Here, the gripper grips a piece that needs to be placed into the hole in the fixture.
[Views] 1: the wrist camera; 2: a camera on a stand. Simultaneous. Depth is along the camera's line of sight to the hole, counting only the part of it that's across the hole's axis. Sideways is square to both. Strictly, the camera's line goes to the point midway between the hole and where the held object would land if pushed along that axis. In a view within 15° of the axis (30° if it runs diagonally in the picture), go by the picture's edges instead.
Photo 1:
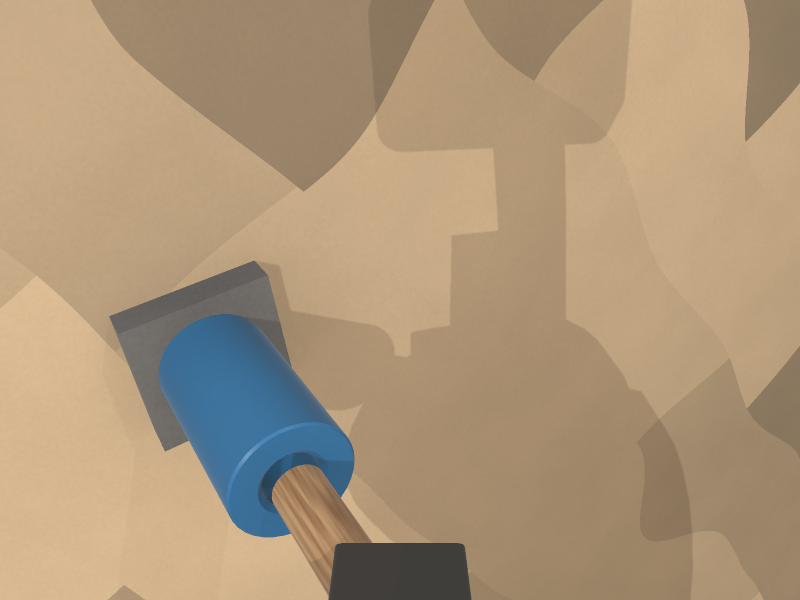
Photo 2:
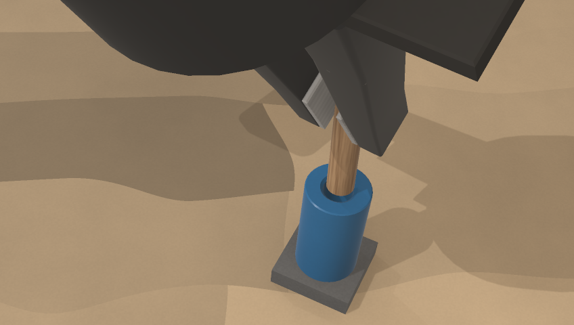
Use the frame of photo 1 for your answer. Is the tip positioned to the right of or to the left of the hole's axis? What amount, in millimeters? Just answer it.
0 mm

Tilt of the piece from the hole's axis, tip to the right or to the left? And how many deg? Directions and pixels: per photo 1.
0 degrees

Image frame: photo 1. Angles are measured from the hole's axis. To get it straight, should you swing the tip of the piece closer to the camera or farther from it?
closer
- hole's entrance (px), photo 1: (293, 482)
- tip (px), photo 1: (298, 488)
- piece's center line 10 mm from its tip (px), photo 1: (325, 530)
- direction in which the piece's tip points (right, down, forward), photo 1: [-0.48, -0.41, 0.78]
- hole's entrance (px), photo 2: (338, 187)
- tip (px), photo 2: (340, 185)
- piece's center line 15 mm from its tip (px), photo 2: (344, 151)
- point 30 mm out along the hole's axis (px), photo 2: (351, 118)
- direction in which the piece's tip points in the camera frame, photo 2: [-0.03, 0.67, 0.75]
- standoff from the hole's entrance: 1 mm
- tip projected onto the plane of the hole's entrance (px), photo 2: (339, 187)
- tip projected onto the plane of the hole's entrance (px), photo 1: (295, 483)
